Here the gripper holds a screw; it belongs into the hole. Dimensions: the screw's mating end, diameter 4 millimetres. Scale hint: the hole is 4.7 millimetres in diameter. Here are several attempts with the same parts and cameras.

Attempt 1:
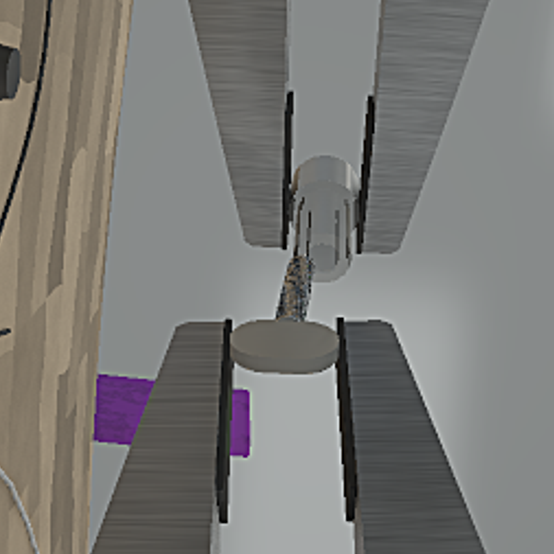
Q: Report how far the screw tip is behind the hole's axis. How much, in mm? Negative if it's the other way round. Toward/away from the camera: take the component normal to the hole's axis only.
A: 1.5
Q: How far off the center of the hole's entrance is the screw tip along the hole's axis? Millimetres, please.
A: 0.4 mm

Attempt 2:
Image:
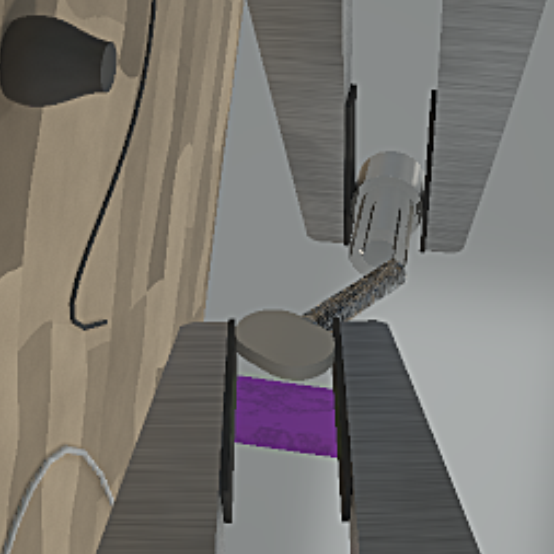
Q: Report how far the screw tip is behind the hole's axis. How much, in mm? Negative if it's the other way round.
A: 1.0
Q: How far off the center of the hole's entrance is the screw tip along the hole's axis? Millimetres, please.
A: 2.4 mm
